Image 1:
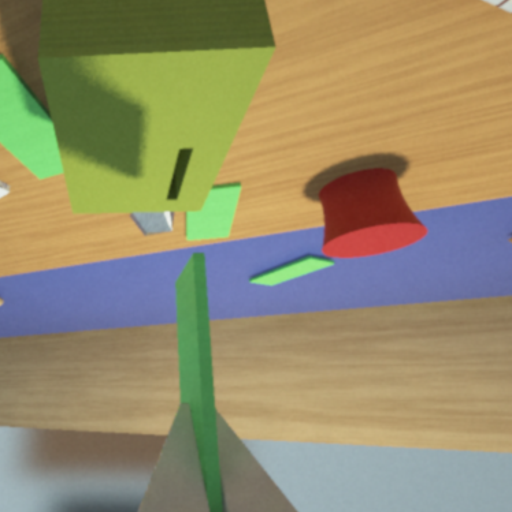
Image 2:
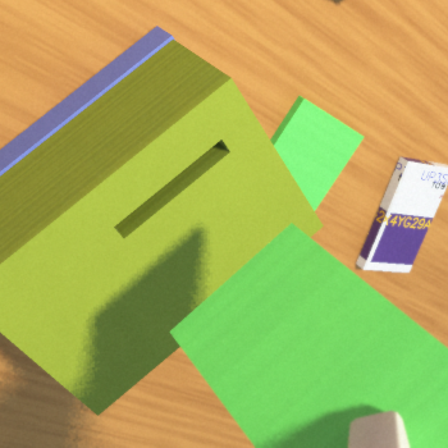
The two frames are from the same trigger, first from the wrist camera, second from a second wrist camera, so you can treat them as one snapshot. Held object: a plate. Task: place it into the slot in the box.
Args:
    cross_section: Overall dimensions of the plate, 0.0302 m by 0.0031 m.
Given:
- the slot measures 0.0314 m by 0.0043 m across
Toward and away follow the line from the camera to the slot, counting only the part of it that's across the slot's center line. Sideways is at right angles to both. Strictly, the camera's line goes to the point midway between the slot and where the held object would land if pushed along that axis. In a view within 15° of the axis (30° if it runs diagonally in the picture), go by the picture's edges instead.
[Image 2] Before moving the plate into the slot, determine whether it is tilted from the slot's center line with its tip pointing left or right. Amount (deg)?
3° left
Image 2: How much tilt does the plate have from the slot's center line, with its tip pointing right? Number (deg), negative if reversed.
-3
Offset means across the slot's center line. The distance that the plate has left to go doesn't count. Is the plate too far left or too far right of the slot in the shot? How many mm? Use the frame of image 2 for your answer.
Left, 2.9 mm
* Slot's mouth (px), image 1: (178, 177)
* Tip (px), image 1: (188, 268)
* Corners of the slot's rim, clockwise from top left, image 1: (179, 148), (193, 148), (177, 200), (166, 200)
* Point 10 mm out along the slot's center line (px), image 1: (180, 202)
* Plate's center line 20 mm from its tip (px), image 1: (191, 334)
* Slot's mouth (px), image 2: (172, 189)
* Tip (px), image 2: (234, 280)
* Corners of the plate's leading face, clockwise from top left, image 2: (169, 331), (291, 222), (297, 232), (177, 339)
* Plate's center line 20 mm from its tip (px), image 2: (296, 345)
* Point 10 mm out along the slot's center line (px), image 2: (191, 209)
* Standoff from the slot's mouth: 35.0 mm
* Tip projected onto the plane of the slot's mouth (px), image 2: (163, 197)
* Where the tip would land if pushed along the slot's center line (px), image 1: (179, 172)
